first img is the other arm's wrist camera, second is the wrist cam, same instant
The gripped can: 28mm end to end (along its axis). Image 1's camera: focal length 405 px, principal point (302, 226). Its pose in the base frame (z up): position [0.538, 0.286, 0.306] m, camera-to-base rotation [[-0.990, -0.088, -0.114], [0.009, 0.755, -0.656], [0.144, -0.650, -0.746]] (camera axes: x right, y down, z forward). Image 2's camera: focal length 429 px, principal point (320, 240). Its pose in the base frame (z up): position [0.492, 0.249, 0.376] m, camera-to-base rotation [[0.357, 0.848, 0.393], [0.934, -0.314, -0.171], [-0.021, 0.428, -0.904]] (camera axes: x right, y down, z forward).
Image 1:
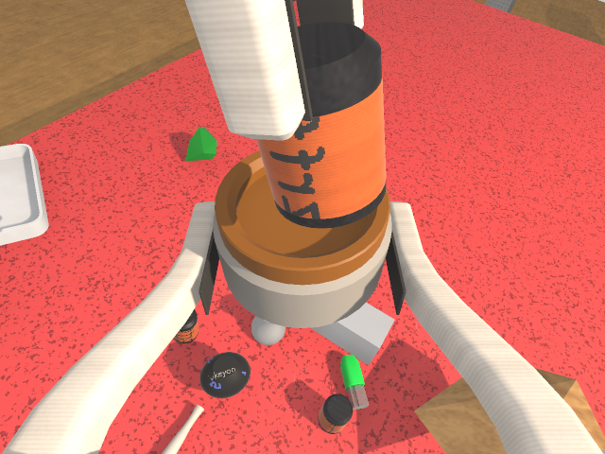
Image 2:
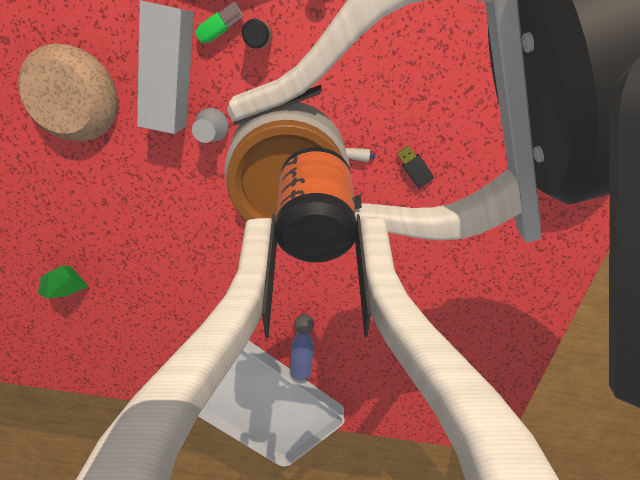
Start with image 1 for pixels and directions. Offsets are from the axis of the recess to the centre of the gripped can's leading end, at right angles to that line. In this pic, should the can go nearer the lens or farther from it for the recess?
Farther
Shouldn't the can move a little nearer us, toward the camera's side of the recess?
No
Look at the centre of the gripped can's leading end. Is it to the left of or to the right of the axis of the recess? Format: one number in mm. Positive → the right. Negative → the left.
6
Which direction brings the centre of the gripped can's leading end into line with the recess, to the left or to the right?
Left
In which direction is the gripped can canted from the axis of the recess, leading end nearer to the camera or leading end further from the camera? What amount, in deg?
6 degrees nearer
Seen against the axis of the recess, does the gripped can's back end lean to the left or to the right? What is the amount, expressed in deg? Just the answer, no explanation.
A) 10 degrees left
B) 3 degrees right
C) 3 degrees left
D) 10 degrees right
A
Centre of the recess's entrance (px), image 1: (302, 196)
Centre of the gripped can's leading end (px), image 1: (330, 197)
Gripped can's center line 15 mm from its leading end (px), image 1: (319, 126)
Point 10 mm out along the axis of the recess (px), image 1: (302, 162)
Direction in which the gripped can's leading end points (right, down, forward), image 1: [0.17, 0.71, 0.69]
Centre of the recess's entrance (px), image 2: (287, 184)
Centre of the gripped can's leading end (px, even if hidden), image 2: (315, 173)
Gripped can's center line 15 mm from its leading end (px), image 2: (315, 206)
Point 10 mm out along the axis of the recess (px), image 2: (287, 199)
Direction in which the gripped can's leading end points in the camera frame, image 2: [-0.01, -0.69, 0.72]
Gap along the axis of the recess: 12 mm
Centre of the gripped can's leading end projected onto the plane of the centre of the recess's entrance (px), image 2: (314, 158)
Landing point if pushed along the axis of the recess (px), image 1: (327, 235)
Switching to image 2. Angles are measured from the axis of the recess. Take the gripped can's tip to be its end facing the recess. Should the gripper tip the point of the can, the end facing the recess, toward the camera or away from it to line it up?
Away from it
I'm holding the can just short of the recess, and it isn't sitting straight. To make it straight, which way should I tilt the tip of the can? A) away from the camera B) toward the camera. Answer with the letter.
A
